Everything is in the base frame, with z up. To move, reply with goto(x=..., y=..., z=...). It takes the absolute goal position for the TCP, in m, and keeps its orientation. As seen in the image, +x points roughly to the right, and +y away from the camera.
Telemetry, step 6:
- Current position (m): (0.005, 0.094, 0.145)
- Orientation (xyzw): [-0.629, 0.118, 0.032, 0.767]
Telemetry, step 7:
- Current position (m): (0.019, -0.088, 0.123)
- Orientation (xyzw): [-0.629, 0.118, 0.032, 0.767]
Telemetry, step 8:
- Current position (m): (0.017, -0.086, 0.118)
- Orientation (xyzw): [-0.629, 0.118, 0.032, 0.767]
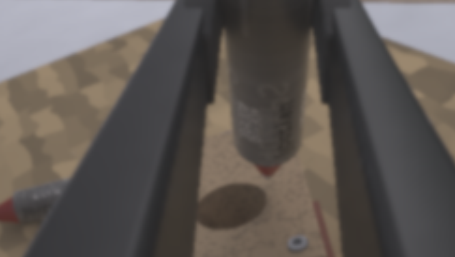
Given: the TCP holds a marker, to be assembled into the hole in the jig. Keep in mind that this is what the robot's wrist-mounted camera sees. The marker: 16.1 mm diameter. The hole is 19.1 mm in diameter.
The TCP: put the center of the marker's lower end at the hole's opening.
goto(x=0.006, y=-0.091, z=0.116)
